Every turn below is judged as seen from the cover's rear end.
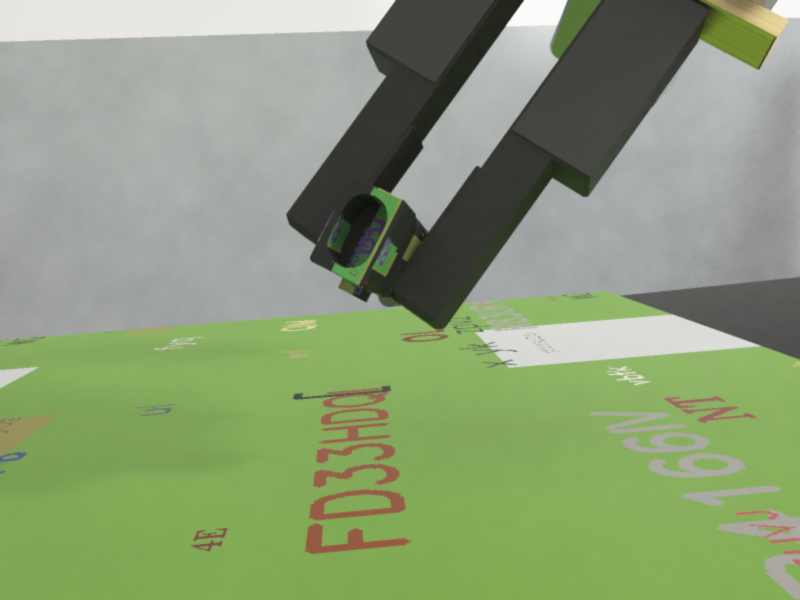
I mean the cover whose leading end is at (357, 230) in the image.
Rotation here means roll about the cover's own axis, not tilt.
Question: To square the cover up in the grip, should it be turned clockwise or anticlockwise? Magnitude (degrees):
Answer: 8° anticlockwise

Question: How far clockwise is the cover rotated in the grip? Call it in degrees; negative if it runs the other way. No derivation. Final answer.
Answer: +8
